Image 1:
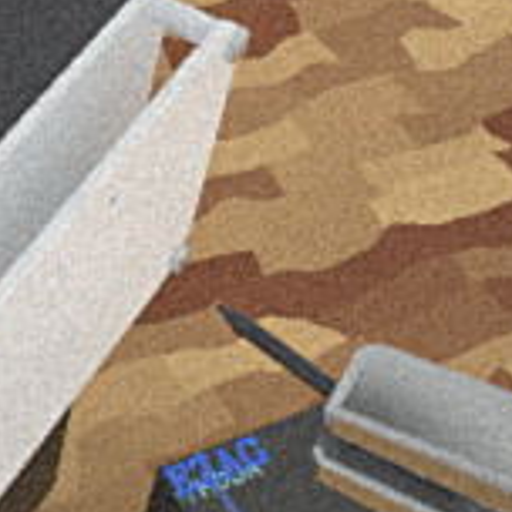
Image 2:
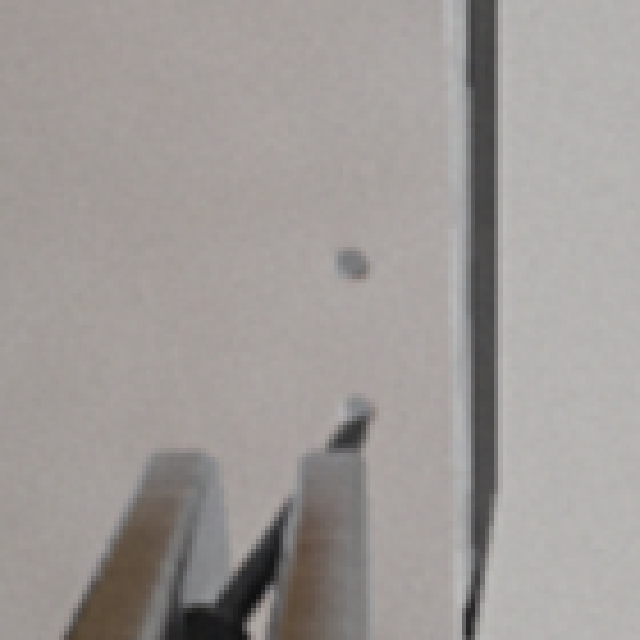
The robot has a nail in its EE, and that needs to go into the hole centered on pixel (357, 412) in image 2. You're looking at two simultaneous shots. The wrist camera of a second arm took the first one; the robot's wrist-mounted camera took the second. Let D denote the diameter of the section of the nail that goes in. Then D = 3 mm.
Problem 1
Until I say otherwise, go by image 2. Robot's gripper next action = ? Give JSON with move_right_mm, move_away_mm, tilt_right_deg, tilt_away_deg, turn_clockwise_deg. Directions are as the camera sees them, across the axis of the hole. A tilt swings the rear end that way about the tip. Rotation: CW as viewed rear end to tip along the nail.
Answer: {"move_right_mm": -0.9, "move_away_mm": 13.3, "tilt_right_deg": 9, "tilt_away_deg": 2, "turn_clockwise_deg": 0}
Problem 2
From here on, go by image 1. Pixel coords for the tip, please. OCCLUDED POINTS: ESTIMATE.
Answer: [215, 305]
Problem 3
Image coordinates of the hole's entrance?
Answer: [115, 200]
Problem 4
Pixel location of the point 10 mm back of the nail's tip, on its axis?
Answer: [272, 346]
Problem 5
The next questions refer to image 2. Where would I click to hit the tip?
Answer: [365, 415]
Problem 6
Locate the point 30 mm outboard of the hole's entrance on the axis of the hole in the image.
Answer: [310, 566]
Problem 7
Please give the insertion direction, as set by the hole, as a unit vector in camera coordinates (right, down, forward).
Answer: [0.07, -0.52, 0.85]
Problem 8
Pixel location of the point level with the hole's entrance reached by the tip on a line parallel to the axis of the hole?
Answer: [397, 309]
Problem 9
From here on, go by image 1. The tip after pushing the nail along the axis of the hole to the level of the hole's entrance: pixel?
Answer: [77, 231]
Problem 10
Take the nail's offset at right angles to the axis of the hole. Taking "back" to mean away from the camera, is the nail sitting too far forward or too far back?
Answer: too far forward
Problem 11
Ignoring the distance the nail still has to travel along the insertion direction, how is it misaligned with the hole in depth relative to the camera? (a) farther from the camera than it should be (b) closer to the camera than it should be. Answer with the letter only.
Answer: b
